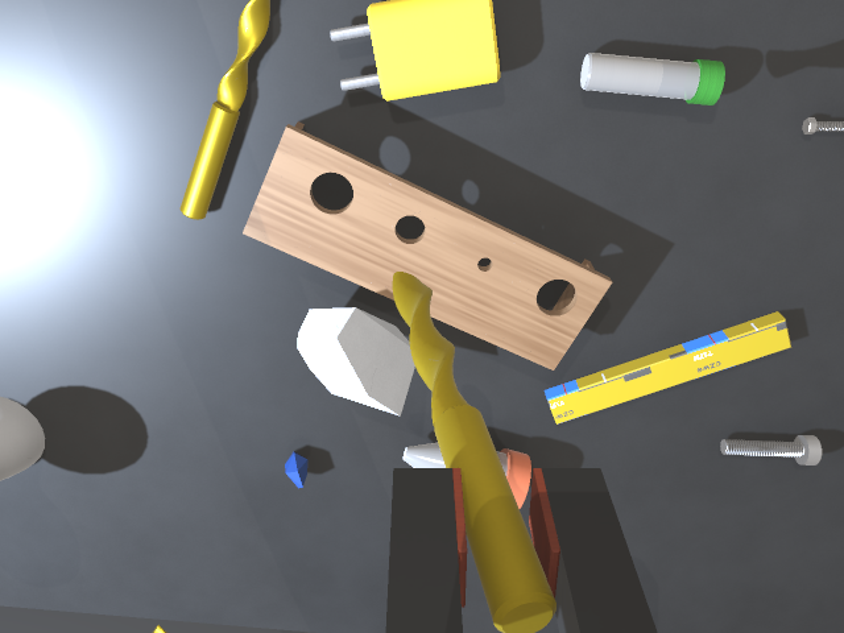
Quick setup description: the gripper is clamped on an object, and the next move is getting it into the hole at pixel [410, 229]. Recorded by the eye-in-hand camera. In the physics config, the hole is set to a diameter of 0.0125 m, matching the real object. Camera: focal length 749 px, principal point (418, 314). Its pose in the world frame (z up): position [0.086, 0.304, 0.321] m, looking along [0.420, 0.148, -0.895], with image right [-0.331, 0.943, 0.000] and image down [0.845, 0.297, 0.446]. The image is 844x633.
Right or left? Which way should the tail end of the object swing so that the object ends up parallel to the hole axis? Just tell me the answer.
left
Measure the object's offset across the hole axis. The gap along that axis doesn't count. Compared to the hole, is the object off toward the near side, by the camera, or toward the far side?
Toward the near side, 16.2 mm.
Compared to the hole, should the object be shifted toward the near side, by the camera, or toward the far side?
Toward the far side, 16.2 mm.
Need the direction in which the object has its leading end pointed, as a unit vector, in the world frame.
[-0.04, -0.21, -0.98]
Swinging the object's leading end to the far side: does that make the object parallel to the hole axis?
yes
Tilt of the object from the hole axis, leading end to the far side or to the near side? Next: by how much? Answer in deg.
near side, 6.1°
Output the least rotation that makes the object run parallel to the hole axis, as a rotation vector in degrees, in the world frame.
[12, -2, 0]
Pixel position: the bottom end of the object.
(408, 282)
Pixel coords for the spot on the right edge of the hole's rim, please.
(425, 230)
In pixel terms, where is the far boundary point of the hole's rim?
(409, 244)
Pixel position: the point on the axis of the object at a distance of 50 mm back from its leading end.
(445, 385)
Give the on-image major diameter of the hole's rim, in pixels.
30 px
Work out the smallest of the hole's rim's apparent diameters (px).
28 px
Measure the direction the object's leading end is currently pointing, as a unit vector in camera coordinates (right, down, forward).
[-0.19, -0.53, 0.82]
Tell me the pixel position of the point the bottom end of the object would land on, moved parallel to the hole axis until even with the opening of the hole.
(411, 192)
